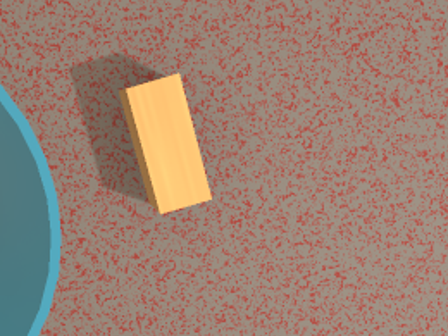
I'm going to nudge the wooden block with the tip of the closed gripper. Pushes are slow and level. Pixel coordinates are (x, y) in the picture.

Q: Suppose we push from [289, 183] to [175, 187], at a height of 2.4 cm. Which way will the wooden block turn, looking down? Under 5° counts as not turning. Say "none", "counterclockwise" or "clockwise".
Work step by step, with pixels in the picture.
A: In the picture, it goes mostly left.
The center of mass is at [163, 142]. Projected to the push's height, it's at [167, 144].
The push's line passes below the center of mass.
Pushing left, below the center of mass, turns it clockwise.
Answer: clockwise
